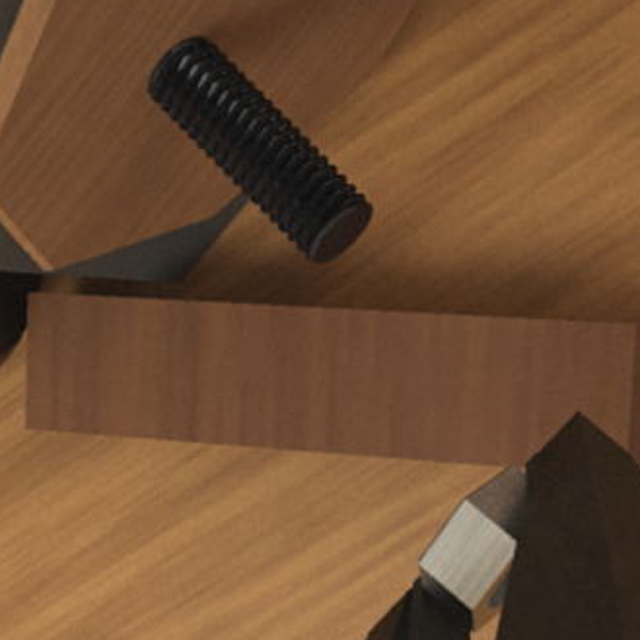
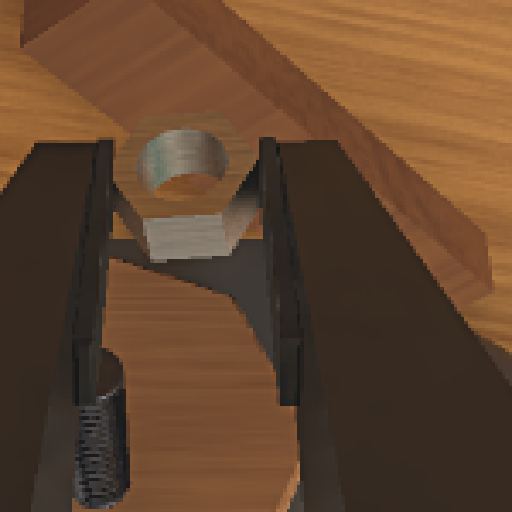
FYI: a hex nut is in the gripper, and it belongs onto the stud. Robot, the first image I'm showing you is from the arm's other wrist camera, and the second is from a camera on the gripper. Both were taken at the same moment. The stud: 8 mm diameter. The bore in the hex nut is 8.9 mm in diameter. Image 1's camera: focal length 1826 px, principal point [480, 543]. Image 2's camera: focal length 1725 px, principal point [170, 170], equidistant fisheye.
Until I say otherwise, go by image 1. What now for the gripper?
Tilt the hex nut's rear end 6 degrees to the left and 4 degrees away from the viewer, pivoting on its leading end. Move the hex nut 11 mm to the right and 4 mm toward the viewer. Then guide it straight on.
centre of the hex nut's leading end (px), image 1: [465, 525]
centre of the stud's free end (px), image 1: [343, 235]
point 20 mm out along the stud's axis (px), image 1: [492, 386]
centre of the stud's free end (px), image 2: [89, 372]
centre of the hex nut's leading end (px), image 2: [190, 208]
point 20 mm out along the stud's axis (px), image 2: [80, 257]
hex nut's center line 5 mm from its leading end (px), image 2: [184, 175]
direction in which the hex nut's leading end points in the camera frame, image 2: [0.13, 0.63, 0.76]
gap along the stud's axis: 27 mm
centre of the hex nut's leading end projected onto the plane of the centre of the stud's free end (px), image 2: [190, 367]
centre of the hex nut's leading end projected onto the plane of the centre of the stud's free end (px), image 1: [271, 323]
